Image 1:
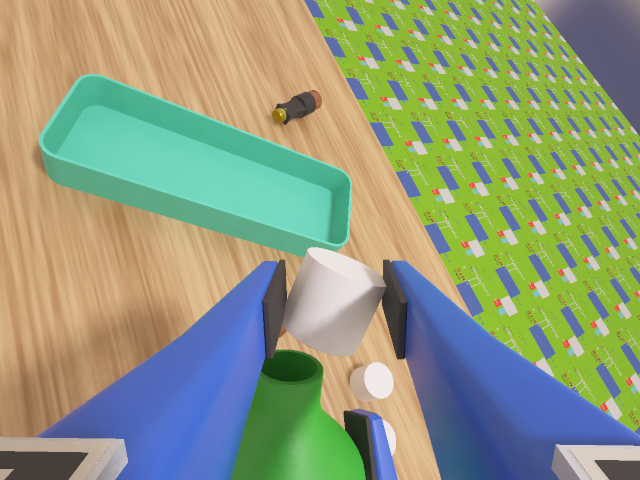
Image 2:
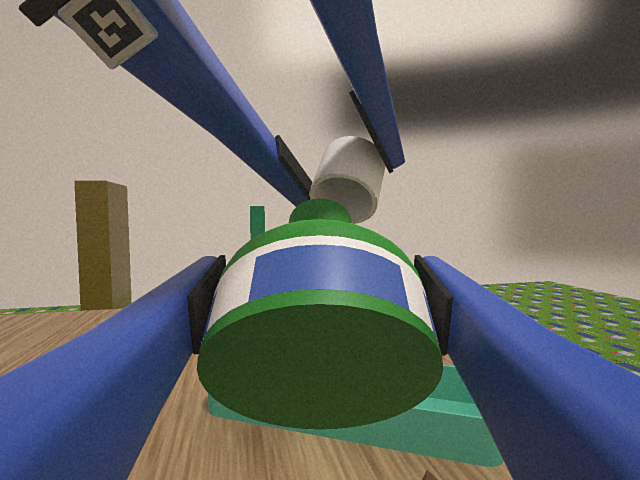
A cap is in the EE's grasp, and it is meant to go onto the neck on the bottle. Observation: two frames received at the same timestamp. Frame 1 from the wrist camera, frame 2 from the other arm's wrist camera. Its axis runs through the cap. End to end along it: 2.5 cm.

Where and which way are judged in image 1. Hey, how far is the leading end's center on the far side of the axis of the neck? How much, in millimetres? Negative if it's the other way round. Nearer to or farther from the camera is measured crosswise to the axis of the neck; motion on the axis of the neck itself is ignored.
2.7
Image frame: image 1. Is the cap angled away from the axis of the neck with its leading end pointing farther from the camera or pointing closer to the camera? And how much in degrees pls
Farther, 1 degree
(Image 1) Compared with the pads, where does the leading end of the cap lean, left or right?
Left
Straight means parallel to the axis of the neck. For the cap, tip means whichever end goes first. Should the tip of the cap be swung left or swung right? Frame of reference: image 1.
It should be swung right.
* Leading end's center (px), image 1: (319, 331)
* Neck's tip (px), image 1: (288, 365)
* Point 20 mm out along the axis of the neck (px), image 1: (293, 310)
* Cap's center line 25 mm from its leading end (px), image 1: (347, 266)
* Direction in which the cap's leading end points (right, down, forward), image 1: [-0.38, 0.91, 0.18]
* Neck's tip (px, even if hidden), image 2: (320, 223)
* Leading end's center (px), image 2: (342, 200)
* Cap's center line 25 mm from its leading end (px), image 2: (353, 163)
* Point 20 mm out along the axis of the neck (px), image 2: (320, 193)
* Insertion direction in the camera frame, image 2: [0.00, 0.67, -0.74]
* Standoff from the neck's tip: 12.3 mm
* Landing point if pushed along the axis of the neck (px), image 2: (344, 219)
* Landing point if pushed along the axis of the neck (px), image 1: (315, 364)
